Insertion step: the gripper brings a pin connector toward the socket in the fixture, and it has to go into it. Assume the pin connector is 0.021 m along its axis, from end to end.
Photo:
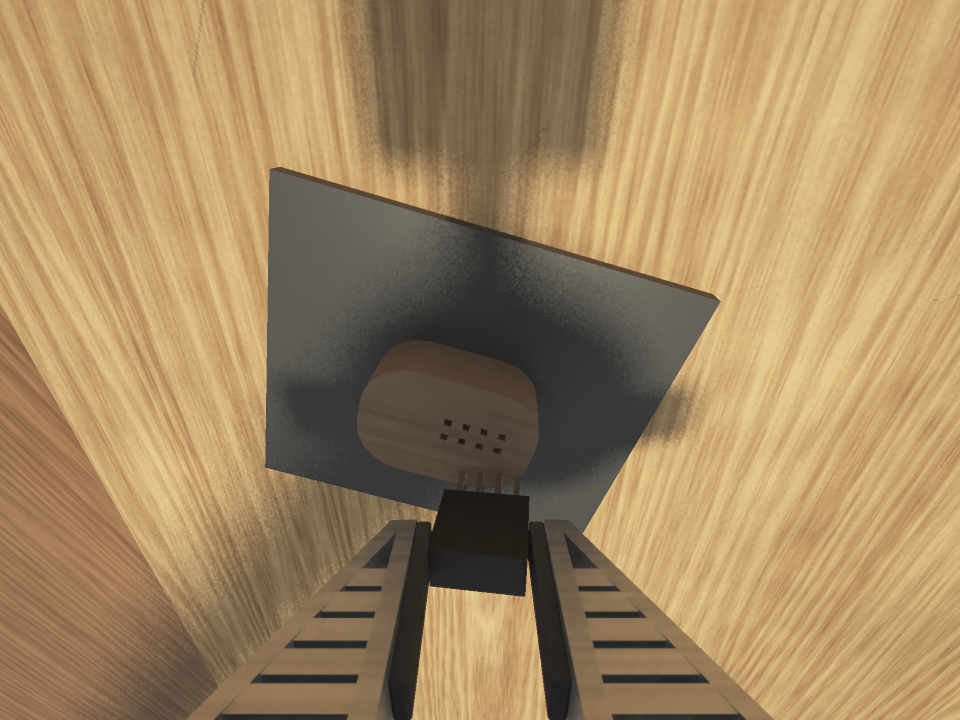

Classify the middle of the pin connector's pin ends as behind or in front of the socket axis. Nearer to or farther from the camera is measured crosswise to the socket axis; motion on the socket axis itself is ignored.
Behind

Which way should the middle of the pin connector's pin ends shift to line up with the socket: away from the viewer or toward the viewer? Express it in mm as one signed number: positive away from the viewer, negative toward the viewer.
-9.0

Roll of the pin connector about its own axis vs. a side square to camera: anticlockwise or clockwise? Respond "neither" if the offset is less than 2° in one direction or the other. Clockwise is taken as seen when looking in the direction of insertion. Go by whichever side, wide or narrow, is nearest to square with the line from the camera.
Anticlockwise

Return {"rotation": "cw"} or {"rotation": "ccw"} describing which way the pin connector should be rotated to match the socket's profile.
{"rotation": "cw"}

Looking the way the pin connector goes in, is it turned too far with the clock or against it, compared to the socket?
Against it

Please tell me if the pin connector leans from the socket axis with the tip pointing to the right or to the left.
Right

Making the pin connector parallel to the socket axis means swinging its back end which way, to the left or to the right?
Right

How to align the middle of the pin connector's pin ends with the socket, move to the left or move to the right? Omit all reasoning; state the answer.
Left

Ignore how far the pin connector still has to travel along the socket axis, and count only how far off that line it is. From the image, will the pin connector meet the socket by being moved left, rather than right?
Yes

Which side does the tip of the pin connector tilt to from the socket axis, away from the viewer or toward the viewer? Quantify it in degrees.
5° away

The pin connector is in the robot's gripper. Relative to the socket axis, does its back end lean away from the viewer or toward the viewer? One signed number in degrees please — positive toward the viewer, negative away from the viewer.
5
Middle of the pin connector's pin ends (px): [490, 481]
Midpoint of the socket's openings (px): [472, 437]
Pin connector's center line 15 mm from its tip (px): [481, 541]
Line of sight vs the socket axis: 40°
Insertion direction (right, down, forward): [0.09, -0.49, 0.87]
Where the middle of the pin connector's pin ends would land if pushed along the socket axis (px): [491, 475]
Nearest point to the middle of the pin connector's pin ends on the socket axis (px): [472, 443]
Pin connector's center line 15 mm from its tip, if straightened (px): [484, 548]
